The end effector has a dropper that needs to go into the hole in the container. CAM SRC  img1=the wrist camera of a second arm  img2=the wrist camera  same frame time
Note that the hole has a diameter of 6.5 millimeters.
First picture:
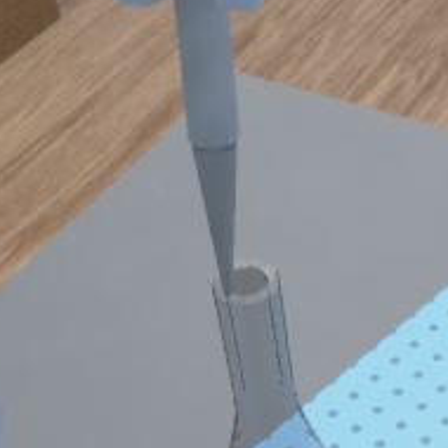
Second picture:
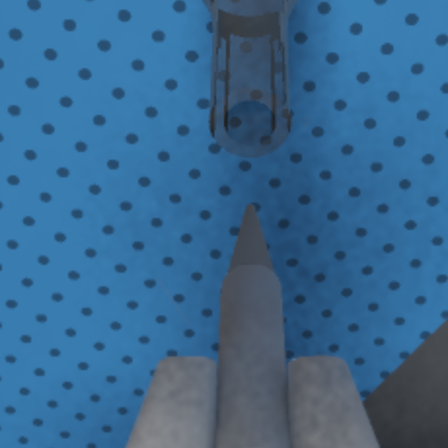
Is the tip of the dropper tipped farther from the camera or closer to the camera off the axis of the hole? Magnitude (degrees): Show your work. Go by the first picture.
If it were straight, the dropper would be seen about 48° from end-on
It's seen about 61° from end-on
Its tail end leans 61 - 48 = 13° farther from the camera, so its tip points closer to the camera
=> Closer, 13°
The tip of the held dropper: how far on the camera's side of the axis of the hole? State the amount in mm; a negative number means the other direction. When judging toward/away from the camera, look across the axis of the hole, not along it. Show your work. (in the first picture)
The first picture: tip at (228, 294), hole at (245, 281)
The second picture: tip at (250, 208), hole at (250, 123)
Let g be the gap along the axis, d the offset away from the first picture's camera, and s the offset to the right in the first picture
s ≈ -2.9 mm
In the first picture it looks -1.5 mm out along the axis: 0.75 g + 0.66 d + 0.01 s = -1.5
In the second picture it looks 10.7 mm out along the axis: 0.53 g - 0.8 d - 0.27 s = 10.7
Solving: g = 5.7 mm, d = -8.7 mm
=> +8.7
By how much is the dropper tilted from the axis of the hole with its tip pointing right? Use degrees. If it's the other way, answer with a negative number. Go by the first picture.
-4
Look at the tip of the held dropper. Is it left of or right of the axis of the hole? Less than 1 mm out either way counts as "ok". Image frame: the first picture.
Left
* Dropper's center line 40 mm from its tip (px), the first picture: (202, 16)
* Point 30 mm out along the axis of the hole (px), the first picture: (217, 114)
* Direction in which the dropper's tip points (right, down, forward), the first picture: [-0.01, 0.84, 0.55]
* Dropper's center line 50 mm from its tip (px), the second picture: (252, 412)
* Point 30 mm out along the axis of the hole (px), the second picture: (249, 271)
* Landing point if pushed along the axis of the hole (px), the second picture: (250, 183)
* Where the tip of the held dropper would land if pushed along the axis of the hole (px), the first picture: (233, 322)
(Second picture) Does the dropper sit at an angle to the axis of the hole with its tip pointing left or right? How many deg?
0°
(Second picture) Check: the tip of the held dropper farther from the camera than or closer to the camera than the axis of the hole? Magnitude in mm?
Farther, 9.1 mm
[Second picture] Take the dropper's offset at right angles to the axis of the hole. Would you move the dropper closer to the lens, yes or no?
Yes
